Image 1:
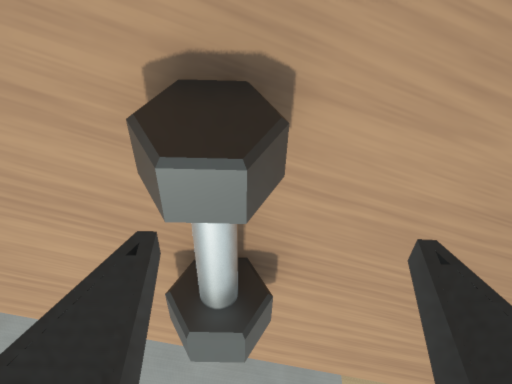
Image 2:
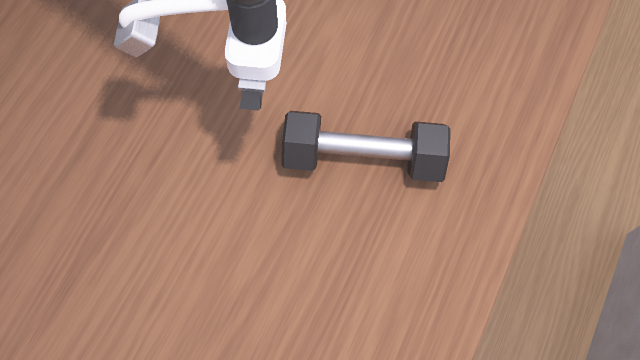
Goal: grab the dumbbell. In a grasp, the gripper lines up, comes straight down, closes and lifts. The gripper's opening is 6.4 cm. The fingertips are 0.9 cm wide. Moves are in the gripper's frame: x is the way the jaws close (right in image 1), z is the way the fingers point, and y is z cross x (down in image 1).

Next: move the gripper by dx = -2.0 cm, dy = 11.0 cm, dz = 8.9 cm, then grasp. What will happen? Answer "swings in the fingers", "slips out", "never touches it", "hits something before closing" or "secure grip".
secure grip

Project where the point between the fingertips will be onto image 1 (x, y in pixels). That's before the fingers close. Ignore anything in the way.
(228, 238)

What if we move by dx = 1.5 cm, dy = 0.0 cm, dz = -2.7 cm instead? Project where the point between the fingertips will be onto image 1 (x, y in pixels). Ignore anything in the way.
(361, 348)

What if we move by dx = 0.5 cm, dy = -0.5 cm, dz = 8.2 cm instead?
(291, 61)

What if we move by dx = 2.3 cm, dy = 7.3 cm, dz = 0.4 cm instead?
(331, 360)

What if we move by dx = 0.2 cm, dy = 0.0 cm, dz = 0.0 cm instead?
(294, 246)

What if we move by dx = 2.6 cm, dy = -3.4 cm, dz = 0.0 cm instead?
(429, 147)

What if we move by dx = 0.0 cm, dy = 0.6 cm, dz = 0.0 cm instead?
(284, 259)

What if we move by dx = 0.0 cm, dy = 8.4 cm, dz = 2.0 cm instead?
(267, 331)
